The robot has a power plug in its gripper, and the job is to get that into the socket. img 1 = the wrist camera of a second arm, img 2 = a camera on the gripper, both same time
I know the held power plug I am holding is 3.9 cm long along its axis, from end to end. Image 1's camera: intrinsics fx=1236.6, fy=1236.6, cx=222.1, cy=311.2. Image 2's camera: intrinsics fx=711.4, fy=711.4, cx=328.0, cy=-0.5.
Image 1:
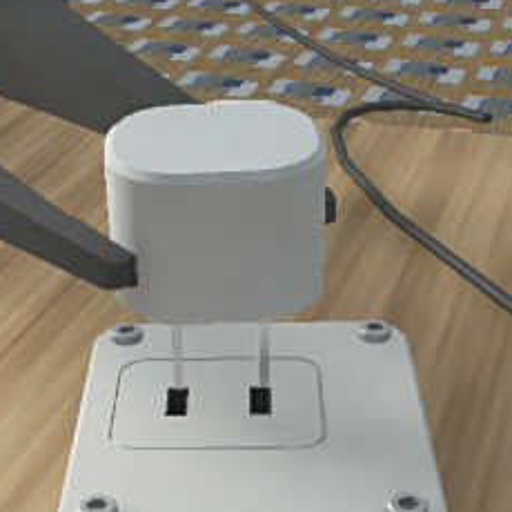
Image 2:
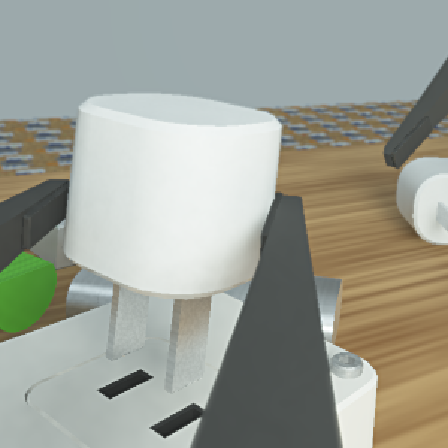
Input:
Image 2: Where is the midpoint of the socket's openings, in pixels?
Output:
(151, 401)
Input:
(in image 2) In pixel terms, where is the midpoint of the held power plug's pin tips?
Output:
(153, 369)
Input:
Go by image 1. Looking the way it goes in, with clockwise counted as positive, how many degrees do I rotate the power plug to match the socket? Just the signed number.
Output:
+4
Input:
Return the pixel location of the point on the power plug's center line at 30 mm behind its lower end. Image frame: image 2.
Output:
(175, 169)
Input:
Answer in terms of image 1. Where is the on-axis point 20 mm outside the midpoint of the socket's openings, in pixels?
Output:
(215, 284)
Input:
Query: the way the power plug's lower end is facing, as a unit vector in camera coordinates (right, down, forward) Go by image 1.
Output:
[0.02, 0.85, 0.53]
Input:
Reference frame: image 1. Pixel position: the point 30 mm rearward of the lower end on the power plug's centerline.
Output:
(216, 197)
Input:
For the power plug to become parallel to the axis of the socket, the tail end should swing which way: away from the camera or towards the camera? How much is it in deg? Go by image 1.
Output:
Away, 3°
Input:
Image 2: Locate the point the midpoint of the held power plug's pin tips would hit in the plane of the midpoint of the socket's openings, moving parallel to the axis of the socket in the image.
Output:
(151, 399)
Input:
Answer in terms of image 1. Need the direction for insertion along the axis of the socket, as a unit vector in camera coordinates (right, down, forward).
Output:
[0.02, 0.88, 0.48]
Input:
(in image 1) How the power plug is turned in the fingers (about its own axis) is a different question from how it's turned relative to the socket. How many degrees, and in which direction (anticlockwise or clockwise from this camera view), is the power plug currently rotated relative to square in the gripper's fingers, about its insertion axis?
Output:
32°, clockwise
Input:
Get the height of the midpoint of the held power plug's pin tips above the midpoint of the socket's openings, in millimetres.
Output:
4.6 mm
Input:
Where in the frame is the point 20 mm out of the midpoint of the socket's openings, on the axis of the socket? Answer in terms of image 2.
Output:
(160, 269)
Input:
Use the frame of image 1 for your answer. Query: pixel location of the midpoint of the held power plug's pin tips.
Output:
(220, 376)
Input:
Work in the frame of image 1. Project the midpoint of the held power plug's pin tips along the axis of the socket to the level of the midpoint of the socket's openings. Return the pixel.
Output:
(221, 401)
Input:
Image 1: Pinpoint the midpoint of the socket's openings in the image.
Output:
(218, 400)
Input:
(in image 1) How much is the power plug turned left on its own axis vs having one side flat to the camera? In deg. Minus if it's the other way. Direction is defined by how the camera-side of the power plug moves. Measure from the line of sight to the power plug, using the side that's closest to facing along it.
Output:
-2
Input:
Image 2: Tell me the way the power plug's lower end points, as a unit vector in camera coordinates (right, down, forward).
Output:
[-0.11, 0.99, -0.01]
